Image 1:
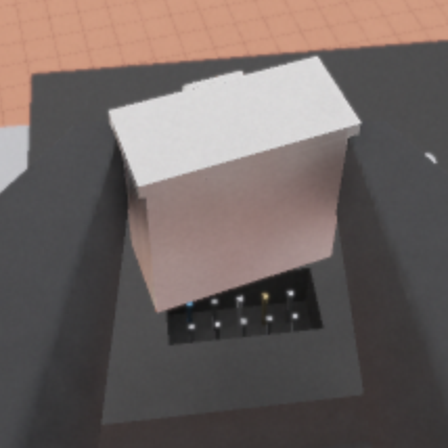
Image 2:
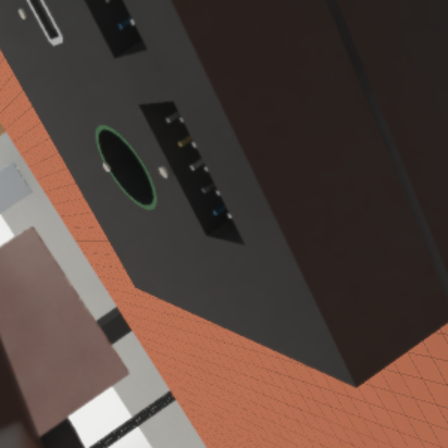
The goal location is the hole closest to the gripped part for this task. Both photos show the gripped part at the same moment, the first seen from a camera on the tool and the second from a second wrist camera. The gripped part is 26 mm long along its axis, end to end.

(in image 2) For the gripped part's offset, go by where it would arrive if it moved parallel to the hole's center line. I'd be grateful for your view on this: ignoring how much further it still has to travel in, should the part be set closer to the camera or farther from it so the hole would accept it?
farther
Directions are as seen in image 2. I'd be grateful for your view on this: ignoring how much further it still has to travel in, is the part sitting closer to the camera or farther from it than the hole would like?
closer
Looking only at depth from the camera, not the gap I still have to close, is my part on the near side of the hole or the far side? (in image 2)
It's on the near side.
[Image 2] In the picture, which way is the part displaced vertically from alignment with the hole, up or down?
Down
